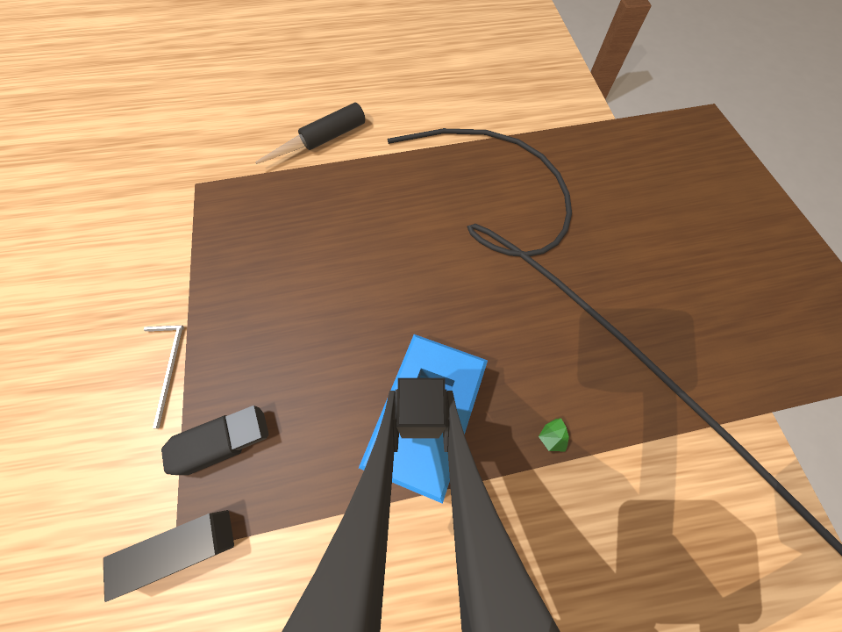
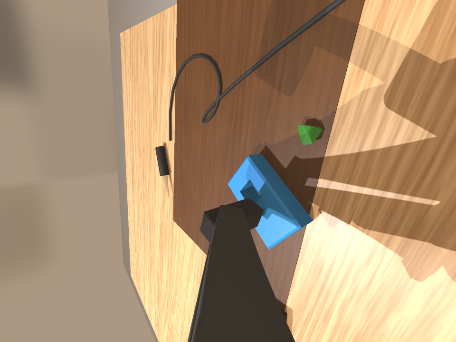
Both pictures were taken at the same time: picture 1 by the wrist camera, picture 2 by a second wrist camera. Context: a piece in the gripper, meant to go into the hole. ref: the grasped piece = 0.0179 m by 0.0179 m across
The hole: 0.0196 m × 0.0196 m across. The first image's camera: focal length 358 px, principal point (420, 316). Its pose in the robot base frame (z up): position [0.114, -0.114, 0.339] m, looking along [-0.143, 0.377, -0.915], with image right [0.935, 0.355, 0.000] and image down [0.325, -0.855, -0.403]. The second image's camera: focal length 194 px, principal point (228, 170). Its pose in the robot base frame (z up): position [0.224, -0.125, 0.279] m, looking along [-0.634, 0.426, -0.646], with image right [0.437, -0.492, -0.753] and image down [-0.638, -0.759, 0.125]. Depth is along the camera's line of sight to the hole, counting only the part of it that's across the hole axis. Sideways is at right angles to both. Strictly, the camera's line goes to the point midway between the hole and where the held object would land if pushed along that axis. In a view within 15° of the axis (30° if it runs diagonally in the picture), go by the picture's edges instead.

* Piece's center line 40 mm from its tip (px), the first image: (421, 405)
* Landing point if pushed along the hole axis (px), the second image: (260, 209)
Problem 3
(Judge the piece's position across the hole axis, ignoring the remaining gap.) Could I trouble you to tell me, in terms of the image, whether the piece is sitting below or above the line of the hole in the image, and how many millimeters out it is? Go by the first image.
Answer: Below, 16 mm
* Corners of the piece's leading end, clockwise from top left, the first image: (404, 403), (436, 403), (436, 436), (403, 436)
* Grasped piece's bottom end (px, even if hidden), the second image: (253, 211)
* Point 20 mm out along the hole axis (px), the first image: (432, 382)
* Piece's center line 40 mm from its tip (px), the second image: (217, 225)
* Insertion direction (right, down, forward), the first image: [0.00, 0.40, 0.91]
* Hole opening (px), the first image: (431, 391)
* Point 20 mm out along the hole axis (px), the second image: (234, 198)
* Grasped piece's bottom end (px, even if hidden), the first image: (420, 419)
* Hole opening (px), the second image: (250, 193)
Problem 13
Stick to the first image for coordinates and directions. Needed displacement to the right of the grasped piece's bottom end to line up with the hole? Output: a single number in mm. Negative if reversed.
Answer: 6
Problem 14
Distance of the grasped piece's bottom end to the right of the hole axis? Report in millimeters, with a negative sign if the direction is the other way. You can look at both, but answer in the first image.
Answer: -6
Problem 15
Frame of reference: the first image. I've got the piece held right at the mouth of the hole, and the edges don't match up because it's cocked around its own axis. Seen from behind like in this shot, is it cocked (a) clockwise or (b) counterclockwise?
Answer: b
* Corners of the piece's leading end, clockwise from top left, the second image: (250, 199), (263, 210), (257, 224), (245, 213)
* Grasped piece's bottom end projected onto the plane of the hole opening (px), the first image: (420, 421)
